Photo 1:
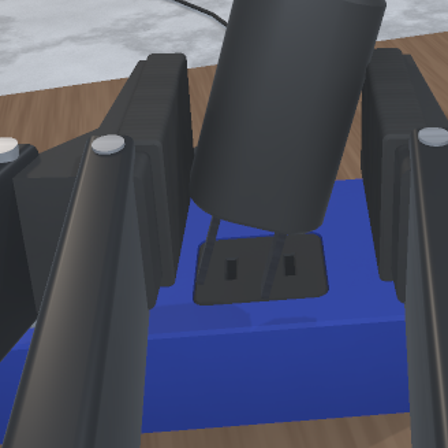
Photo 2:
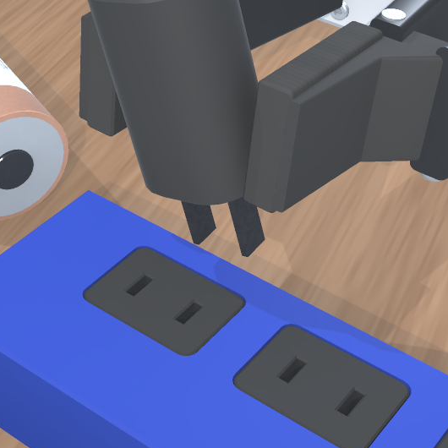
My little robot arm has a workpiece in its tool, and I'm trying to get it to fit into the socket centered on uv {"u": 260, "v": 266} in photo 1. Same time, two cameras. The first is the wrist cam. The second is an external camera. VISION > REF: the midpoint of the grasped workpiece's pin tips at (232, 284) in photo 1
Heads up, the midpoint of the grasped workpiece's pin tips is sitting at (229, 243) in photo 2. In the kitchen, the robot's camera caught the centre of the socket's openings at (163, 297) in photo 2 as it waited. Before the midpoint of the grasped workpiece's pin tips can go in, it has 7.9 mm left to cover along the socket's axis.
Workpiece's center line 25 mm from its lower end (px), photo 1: (264, 167)
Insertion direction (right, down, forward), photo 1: [0.05, 0.94, 0.35]
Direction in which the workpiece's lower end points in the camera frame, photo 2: [0.30, 0.80, 0.51]
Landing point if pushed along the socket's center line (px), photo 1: (235, 317)
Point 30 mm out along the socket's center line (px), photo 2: (175, 183)
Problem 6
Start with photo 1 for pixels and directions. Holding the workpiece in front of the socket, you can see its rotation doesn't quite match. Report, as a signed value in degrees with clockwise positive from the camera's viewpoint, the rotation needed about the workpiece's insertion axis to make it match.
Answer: -2 degrees
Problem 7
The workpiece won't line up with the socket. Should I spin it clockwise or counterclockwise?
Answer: Spin it 2° counterclockwise.
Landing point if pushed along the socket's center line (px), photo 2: (225, 271)
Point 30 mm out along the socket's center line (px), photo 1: (250, 143)
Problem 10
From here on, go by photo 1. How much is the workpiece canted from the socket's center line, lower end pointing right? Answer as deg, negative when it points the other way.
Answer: -18
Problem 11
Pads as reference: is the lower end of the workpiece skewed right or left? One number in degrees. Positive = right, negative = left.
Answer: -16
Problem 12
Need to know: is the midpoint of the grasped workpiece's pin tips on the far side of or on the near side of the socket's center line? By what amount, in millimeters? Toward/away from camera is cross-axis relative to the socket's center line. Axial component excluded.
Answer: Near side, 15 mm
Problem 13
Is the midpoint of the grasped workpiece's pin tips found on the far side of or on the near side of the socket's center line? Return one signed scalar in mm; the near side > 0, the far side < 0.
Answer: 15
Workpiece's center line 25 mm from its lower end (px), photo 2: (201, 142)
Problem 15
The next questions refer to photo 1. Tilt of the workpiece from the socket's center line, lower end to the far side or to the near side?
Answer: Near side
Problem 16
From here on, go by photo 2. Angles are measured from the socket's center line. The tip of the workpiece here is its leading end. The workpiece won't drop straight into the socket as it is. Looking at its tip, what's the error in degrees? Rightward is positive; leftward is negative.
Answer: +19°
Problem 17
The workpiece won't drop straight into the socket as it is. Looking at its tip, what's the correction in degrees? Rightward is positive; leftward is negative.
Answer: -19°
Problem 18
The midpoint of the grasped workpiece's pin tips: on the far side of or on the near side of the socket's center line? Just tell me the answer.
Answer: Far side
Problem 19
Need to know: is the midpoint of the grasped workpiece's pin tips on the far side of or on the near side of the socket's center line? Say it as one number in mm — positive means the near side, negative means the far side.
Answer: -11
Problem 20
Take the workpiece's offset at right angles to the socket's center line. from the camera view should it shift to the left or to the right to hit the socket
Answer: to the left
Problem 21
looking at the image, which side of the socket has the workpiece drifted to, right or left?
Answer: right
